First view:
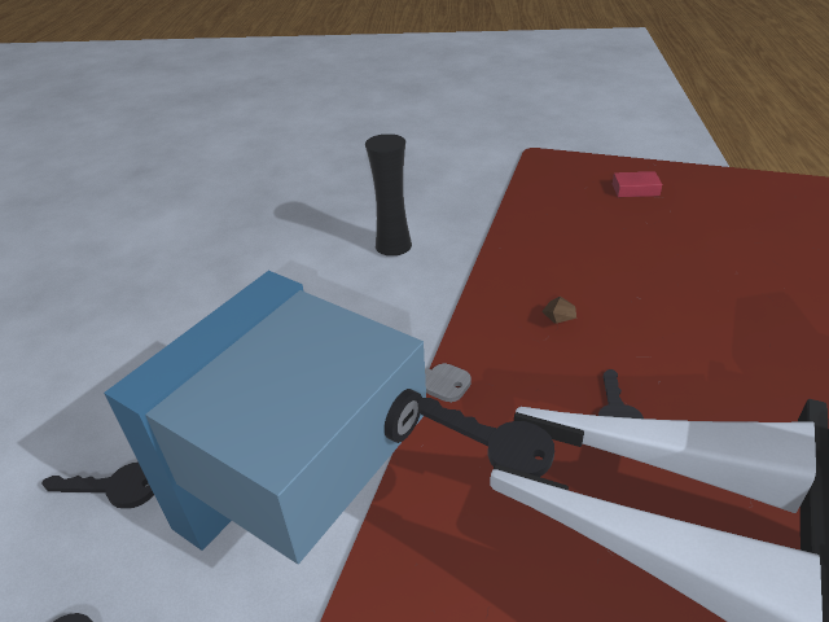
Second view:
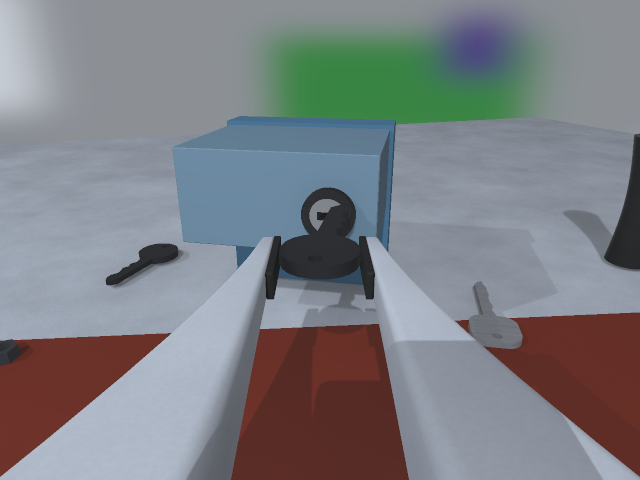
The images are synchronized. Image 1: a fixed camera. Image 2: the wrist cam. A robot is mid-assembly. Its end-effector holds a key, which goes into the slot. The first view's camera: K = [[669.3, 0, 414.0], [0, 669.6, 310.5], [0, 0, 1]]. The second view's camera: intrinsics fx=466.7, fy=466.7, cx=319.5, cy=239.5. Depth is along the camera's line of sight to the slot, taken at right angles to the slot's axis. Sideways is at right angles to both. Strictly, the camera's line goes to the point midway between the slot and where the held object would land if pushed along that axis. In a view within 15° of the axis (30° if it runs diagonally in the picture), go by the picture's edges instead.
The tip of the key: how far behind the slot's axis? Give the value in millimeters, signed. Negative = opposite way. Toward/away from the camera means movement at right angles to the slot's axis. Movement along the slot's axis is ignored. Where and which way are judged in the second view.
-6
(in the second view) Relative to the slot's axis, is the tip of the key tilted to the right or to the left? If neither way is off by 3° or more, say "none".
none
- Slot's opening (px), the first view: (407,417)
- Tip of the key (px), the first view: (419,402)
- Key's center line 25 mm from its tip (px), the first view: (481,431)
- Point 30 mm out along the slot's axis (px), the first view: (482,453)
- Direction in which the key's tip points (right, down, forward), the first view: [-0.83, -0.33, 0.45]
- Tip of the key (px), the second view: (342,208)
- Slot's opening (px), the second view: (327,216)
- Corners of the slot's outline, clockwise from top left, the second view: (317,211), (337,213), (337,221), (317,220)
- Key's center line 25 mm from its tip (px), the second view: (329,234)
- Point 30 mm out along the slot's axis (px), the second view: (309,249)
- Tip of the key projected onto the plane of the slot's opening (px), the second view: (343,207)
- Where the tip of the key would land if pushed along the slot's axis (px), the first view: (415,400)
